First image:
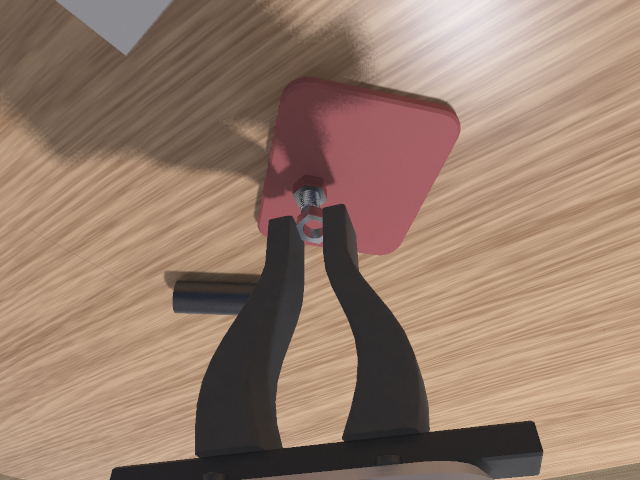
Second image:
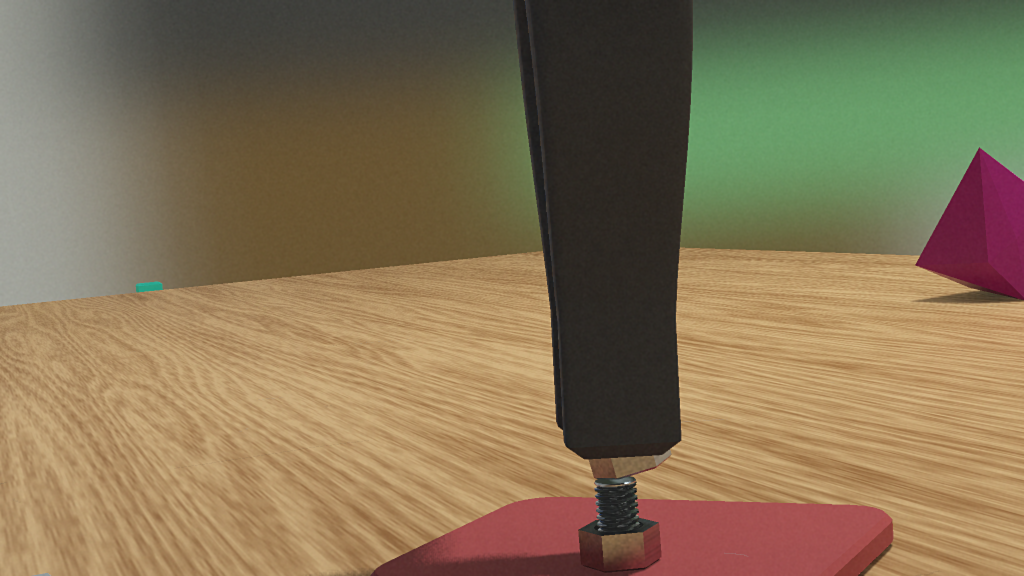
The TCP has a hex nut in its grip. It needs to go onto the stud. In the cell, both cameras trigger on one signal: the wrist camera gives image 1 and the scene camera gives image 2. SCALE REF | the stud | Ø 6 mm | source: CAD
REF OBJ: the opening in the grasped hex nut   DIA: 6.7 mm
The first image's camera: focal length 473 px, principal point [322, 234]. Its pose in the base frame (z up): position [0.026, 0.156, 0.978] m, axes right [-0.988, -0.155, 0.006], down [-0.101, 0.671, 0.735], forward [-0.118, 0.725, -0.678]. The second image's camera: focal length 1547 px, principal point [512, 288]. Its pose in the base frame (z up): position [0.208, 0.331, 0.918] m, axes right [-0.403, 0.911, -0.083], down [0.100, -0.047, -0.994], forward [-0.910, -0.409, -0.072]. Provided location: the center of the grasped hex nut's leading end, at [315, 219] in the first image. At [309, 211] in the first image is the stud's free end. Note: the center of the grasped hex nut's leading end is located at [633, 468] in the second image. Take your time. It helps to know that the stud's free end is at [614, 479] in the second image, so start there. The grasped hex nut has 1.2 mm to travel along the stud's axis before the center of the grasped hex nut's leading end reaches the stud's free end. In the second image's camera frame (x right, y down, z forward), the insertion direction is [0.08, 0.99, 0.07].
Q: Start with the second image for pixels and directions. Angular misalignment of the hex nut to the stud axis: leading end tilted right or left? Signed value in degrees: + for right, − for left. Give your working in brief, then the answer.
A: Leading end at [633, 468]
10 mm back along its center line: [612, 398]
If it were straight, that would be at [627, 395]
The difference has a component of 15.1 px left
At about 7.36 px/mm, that's 15.1 / 7.36 = 2.1 mm
Its back end leans asin(2.1 / 10) = 12° that way, so its leading end points right
Final answer: 12
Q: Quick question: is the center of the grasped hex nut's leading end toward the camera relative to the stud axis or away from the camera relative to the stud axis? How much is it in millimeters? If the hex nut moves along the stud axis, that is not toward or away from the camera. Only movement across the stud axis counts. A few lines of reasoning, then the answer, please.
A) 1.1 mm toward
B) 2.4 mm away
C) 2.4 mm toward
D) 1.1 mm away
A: The second image: leading end at [633, 468], stud at [614, 479]
The first image: leading end at [315, 219], stud at [309, 211]
Let g be the gap along the axis, d the offset away from the second image's camera, and s the offset to the right in the second image
s ≈ 2.6 mm
In the second image it looks 1.4 mm out along the axis: 0.98 g + 0.2 d = 1.4
In the first image it looks 1.7 mm across the axis (right is positive): 0.97 d + 0.23 s = 1.7
Solving: g = 1.2 mm, d = 1.1 mm
Final answer: D
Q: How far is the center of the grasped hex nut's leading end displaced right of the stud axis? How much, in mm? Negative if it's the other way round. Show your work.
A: Leading end at [633, 468], stud at [614, 479]
Gap along the axis ≈ 1.2 mm
Pushed straight on, it lands at [634, 476]
Its miss has a component of 19.3 px right
Scale that way ≈ 7.35 px/mm
Offset = 19.3 / 7.35 = 2.6 mm
Final answer: 2.6
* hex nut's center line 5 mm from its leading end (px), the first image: [314, 229]
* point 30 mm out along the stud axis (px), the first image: [308, 291]
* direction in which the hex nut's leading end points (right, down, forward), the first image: [0.05, -0.58, 0.81]
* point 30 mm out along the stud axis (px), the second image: [597, 260]
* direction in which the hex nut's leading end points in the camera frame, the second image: [0.29, 0.96, 0.07]
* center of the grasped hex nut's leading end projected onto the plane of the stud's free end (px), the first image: [315, 217]
